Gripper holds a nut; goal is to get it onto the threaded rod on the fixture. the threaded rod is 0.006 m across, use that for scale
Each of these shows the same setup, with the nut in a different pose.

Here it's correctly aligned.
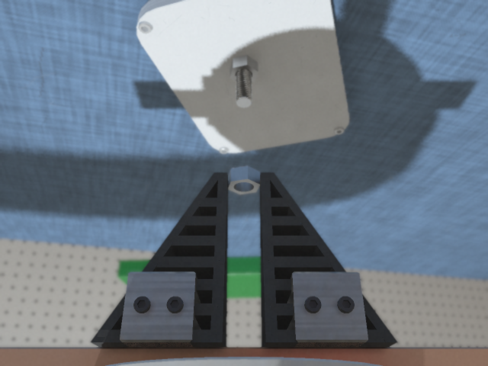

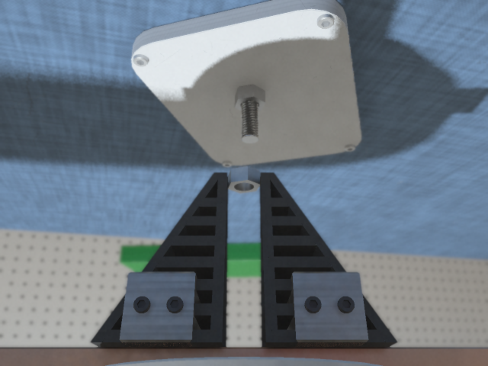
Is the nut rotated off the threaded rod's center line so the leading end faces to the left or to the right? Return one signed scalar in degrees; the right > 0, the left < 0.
-1
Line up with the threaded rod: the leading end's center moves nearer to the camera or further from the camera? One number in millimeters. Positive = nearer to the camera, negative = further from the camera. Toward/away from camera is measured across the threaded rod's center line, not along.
+2.2
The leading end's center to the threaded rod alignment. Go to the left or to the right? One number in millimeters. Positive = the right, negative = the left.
+2.1
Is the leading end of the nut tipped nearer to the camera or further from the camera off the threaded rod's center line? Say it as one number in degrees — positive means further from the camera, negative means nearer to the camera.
+3
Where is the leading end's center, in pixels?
(243, 172)
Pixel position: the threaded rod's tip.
(250, 139)
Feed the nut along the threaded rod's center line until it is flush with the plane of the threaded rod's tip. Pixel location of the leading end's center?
(243, 142)

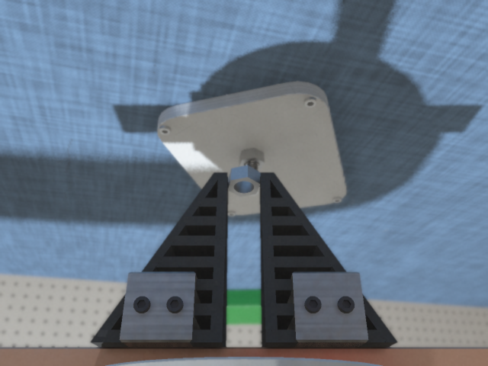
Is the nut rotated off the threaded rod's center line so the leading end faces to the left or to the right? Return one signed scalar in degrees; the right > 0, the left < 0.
0
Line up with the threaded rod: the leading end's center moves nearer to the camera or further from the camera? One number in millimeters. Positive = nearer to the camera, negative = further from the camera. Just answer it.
-32.6
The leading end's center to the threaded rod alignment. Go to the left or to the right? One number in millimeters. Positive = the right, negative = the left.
+2.9
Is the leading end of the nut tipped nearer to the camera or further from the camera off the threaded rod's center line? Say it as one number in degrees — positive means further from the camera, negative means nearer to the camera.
+8
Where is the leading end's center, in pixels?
(243, 174)
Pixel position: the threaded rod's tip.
(252, 192)
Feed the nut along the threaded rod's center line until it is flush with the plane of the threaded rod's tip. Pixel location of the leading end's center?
(243, 148)

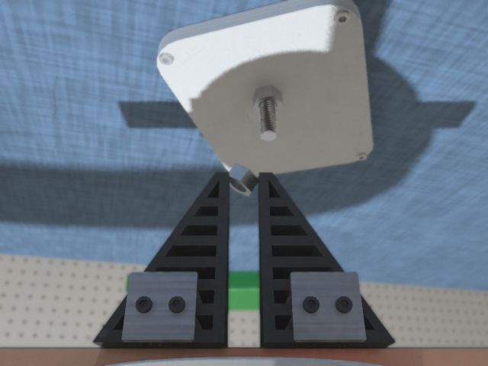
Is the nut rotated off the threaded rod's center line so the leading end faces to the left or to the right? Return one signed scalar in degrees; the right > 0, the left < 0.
+33
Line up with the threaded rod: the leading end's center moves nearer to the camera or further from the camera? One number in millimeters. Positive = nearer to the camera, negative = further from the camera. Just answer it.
-0.6
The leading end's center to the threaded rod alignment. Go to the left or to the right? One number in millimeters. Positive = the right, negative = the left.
+7.8
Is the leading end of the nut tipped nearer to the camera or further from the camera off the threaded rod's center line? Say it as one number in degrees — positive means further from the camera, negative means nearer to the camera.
-4
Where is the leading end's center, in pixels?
(246, 173)
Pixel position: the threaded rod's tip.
(268, 136)
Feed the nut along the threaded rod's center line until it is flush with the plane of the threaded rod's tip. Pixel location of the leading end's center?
(246, 135)

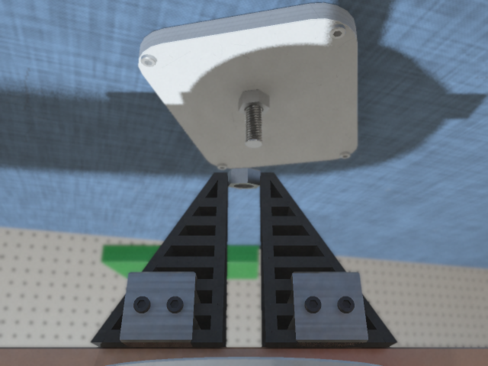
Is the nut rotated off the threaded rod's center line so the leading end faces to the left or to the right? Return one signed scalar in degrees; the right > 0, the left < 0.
+1
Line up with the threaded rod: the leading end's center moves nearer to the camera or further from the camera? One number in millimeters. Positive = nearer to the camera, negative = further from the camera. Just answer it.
+0.5
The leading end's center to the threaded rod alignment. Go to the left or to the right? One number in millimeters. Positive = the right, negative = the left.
+3.2
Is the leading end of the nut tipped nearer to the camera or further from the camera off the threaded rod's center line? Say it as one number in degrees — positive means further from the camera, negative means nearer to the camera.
-10
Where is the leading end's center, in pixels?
(244, 170)
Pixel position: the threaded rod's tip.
(253, 144)
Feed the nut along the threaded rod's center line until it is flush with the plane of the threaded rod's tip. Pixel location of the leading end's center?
(244, 144)

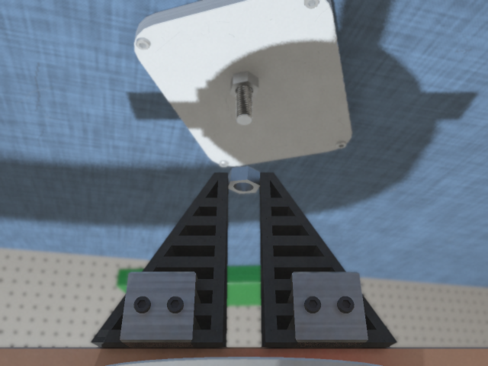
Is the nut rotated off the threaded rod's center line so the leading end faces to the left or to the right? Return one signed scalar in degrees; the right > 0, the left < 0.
+3
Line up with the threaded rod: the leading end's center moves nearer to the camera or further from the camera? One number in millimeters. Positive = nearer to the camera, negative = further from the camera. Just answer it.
0.0
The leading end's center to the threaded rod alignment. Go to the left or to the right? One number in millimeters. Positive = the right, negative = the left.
-0.1
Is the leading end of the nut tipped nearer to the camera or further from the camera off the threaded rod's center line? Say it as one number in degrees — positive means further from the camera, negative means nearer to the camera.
-2
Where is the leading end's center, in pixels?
(244, 173)
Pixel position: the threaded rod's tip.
(244, 120)
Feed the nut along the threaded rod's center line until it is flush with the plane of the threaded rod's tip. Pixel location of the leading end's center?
(244, 120)

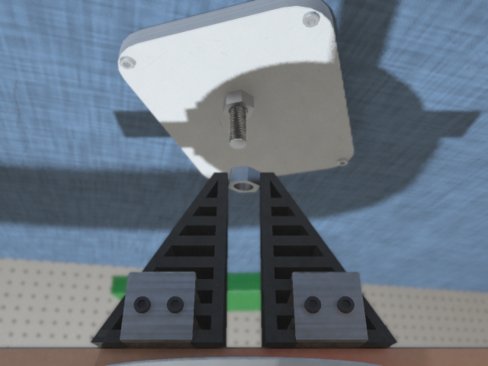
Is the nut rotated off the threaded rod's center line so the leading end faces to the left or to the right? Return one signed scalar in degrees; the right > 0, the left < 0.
+4
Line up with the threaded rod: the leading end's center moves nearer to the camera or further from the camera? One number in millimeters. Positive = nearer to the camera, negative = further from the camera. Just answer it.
+5.1
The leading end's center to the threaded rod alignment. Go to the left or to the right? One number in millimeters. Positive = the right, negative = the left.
-2.2
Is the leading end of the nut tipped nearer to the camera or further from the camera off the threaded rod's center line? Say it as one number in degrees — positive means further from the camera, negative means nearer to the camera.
-5
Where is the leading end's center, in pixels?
(244, 172)
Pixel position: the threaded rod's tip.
(238, 144)
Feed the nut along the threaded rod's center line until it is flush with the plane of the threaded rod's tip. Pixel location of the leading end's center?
(244, 152)
